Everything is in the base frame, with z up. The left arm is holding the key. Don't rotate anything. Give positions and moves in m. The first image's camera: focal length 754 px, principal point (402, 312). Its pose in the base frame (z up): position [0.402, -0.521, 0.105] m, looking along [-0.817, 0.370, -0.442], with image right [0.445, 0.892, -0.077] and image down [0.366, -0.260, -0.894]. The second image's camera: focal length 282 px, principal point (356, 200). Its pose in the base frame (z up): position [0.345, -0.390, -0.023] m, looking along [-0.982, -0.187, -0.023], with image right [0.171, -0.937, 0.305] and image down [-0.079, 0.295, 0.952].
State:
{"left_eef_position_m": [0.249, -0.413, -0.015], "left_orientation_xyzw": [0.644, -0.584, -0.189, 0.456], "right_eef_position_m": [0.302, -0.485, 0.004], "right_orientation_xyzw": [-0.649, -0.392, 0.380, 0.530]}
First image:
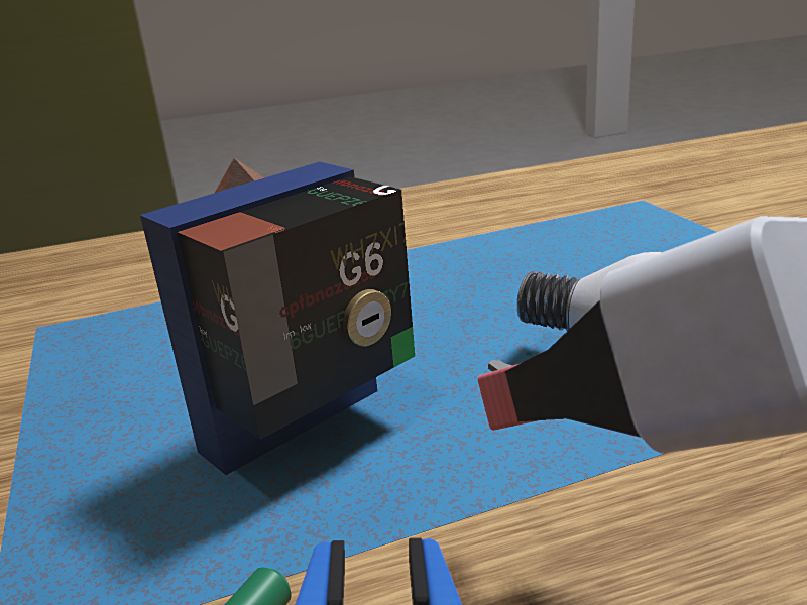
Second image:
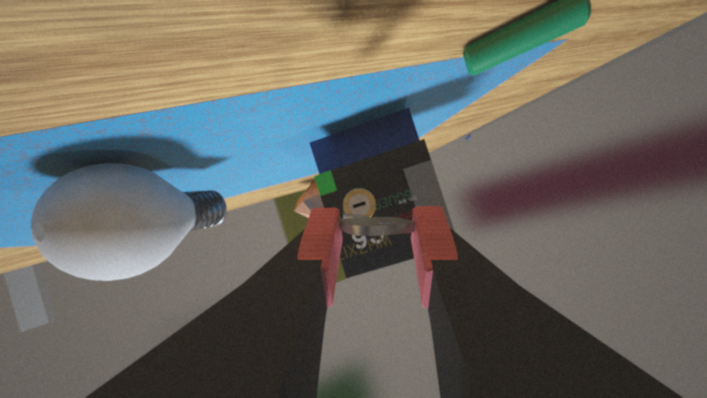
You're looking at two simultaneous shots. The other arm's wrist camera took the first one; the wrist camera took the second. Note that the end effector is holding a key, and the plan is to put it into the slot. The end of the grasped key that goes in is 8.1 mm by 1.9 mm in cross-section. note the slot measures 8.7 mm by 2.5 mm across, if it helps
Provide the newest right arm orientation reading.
[-0.649, -0.392, 0.380, 0.530]
